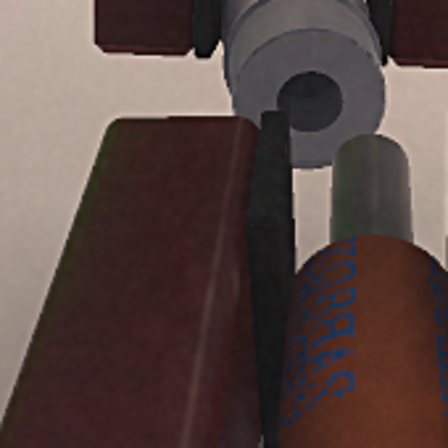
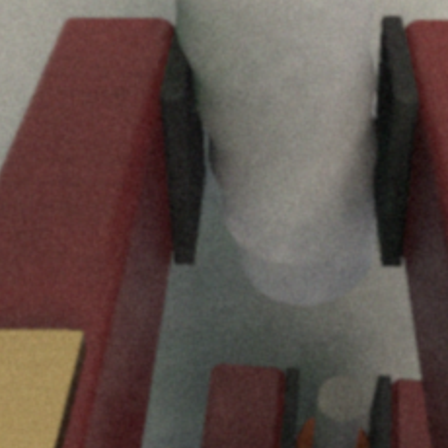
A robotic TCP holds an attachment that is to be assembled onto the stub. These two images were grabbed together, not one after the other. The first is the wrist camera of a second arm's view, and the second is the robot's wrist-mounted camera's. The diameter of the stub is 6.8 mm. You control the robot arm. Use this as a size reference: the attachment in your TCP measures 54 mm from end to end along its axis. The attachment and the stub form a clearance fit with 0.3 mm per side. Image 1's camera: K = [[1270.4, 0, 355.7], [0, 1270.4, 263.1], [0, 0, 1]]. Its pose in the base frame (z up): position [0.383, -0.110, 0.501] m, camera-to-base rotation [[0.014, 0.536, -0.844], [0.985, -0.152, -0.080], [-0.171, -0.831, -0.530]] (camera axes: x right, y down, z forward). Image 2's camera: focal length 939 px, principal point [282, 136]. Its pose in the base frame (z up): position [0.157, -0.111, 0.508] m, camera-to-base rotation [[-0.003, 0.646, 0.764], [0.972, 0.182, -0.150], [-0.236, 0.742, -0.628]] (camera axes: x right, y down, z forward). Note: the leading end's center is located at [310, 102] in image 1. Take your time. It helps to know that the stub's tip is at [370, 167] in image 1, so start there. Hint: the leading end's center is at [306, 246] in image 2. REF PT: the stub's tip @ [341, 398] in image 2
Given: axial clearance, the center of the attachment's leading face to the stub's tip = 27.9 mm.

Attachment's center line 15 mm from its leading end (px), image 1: [299, 48]
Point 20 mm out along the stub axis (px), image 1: [369, 70]
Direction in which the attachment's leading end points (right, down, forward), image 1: [0.11, 0.54, -0.84]
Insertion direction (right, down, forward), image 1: [-0.01, 0.56, -0.83]
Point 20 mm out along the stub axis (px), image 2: [352, 334]
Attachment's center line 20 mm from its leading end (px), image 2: [292, 145]
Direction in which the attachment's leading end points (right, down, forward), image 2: [0.10, 0.64, 0.76]
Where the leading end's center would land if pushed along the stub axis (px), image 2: [299, 346]
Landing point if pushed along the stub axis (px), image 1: [299, 240]

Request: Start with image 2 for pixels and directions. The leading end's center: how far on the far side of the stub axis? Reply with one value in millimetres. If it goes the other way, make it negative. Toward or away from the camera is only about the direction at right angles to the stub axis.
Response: +7

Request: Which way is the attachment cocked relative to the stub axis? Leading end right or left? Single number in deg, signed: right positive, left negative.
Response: +7

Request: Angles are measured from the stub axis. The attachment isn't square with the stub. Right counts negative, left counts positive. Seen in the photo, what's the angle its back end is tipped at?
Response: 7°

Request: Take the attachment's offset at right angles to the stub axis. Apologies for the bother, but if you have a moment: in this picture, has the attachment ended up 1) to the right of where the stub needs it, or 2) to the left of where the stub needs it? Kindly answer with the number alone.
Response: 2

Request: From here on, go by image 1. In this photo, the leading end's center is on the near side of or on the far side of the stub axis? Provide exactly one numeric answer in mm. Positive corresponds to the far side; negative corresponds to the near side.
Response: +8

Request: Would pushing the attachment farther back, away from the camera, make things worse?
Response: Yes
